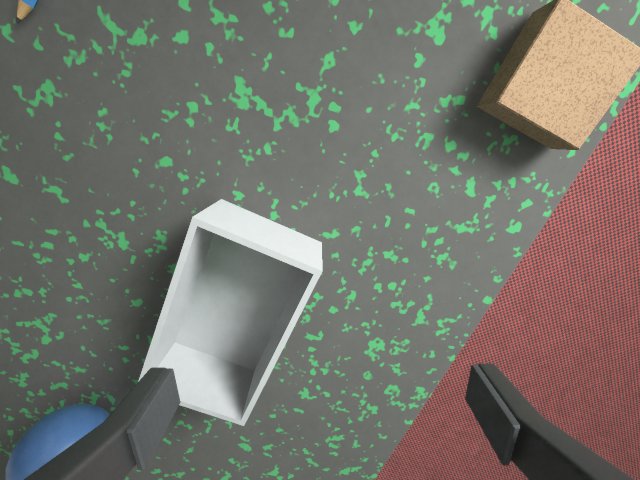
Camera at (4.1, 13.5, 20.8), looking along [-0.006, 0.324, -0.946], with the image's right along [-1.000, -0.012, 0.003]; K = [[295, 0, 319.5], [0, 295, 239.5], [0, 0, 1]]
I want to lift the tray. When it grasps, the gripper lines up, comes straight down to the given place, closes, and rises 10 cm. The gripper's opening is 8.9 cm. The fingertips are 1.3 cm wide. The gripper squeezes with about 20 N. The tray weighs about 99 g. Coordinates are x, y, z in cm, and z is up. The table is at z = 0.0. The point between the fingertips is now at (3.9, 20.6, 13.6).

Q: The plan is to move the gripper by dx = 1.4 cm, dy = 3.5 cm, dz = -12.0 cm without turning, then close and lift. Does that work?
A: Yes.

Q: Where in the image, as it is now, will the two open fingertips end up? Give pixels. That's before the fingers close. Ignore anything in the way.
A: (239, 292) and (361, 291)

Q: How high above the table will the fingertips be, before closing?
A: 1.6 cm

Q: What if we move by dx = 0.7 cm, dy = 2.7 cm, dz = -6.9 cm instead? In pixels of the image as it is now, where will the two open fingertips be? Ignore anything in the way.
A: (227, 324) and (387, 322)

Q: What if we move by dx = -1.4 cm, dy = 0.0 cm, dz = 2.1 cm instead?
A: (196, 456) and (569, 451)

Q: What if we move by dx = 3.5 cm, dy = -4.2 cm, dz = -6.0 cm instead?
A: (146, 206) and (342, 203)

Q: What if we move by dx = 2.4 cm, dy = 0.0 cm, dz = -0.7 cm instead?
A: (115, 368) and (386, 365)

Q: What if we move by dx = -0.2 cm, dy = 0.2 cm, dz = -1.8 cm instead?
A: (206, 350) and (449, 347)
